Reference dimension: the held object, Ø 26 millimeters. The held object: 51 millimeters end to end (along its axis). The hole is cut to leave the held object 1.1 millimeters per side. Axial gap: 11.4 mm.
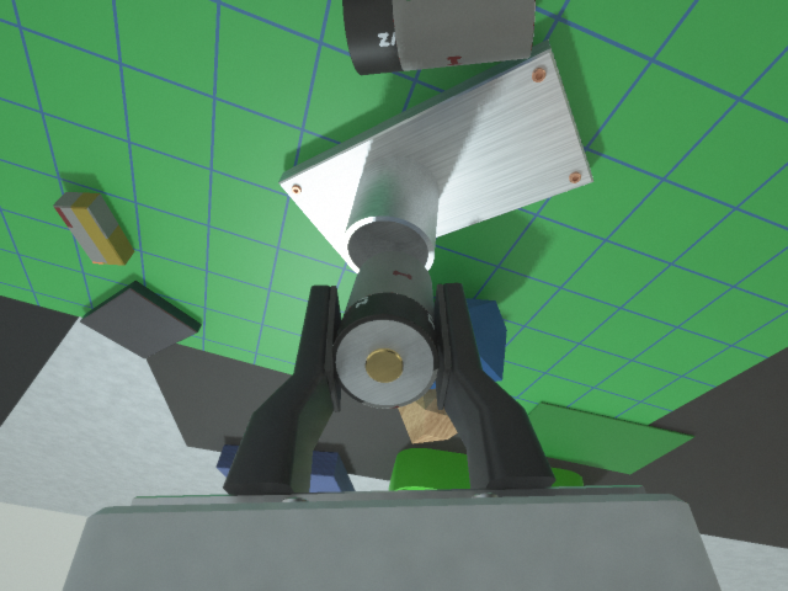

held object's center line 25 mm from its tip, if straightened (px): (383, 348)
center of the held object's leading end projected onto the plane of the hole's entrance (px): (397, 263)
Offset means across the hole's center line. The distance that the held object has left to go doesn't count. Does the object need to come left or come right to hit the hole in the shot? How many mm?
Left, 3.9 mm
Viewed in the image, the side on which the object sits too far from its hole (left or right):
Right
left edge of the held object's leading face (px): (355, 281)
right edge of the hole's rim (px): (427, 259)
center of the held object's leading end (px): (393, 287)
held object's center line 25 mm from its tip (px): (389, 319)
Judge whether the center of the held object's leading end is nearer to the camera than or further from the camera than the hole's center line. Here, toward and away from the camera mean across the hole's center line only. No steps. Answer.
further
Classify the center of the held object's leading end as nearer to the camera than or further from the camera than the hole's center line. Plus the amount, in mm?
4.6 mm further
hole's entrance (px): (387, 252)
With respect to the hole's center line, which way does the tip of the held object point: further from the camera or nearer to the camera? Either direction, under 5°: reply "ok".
further
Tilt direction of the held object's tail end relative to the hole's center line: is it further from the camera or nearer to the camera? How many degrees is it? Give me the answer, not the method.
26° nearer
